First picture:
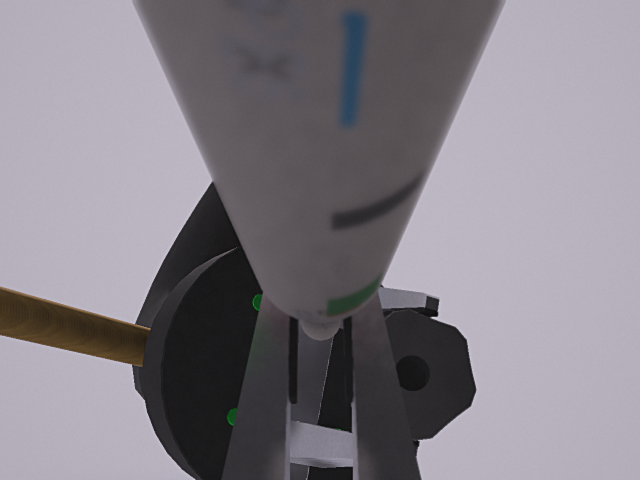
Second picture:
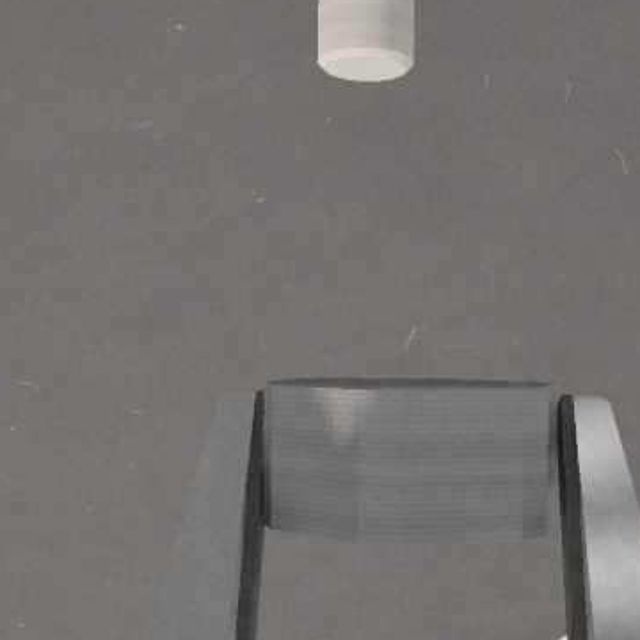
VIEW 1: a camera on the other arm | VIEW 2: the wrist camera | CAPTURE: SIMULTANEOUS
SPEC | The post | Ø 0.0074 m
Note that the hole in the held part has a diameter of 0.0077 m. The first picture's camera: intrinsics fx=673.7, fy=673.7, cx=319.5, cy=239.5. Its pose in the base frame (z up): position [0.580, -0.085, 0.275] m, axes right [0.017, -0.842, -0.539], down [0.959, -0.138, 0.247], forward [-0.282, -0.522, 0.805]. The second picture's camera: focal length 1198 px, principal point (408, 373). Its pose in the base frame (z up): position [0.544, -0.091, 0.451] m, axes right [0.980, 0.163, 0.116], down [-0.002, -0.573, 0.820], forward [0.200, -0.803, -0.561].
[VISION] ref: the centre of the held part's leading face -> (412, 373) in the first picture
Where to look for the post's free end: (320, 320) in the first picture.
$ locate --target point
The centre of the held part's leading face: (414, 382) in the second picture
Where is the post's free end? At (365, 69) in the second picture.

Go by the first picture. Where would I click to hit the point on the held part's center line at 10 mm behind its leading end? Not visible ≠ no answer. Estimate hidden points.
(409, 376)
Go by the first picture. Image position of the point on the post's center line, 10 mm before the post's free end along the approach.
(320, 328)
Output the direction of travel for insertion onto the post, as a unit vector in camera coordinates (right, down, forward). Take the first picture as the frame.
[0.00, -0.26, -0.97]
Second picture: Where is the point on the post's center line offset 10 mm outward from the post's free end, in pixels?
(363, 198)
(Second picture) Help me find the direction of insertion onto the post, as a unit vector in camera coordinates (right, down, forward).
[0.01, -1.00, 0.04]
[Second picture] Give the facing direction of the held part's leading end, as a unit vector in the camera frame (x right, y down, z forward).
[0.01, -1.00, -0.02]
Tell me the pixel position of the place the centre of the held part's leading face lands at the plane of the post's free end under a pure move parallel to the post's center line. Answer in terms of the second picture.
(417, 135)
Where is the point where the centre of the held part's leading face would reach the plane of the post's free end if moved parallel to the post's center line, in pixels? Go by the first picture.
(428, 364)
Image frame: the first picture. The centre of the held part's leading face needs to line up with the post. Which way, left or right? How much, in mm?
left, 19.7 mm
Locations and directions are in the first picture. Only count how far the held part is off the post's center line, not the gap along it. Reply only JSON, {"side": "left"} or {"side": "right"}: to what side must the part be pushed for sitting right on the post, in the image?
{"side": "left"}
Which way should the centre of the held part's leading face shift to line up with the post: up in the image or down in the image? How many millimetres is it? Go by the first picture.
up, 7.9 mm
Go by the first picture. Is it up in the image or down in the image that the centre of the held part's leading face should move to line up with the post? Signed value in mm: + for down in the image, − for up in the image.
-7.9
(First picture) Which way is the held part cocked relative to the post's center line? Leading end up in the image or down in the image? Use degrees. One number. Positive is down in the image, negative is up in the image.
-1
